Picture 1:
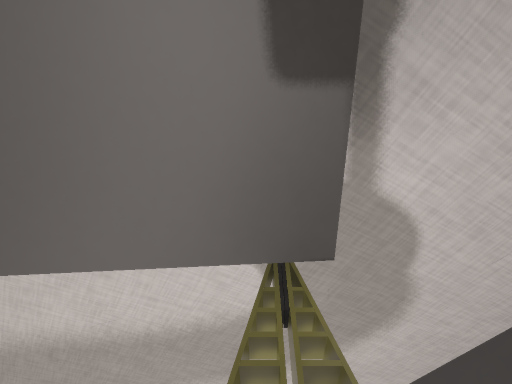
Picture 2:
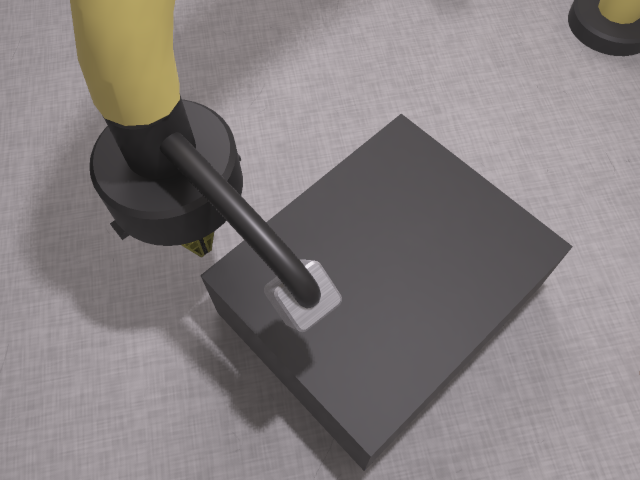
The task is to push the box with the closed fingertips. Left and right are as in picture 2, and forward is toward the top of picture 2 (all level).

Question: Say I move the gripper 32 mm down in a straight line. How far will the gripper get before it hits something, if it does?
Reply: All the way
